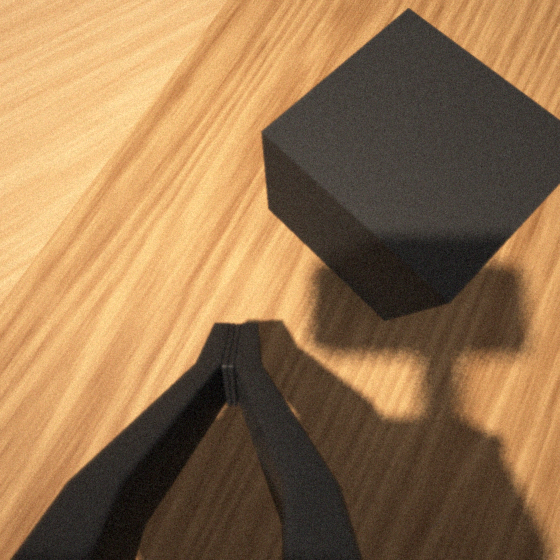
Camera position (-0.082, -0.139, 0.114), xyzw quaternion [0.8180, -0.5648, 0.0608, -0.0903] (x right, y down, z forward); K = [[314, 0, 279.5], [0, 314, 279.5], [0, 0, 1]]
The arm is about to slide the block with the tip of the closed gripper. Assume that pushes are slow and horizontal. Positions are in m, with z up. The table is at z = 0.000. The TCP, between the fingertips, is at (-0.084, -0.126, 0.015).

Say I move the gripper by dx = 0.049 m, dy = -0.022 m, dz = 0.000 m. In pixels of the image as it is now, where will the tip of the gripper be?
(355, 226)

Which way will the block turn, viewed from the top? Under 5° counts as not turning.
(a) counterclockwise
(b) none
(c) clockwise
b

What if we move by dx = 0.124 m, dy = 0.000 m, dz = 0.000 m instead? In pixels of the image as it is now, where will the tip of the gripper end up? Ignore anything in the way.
(359, 38)
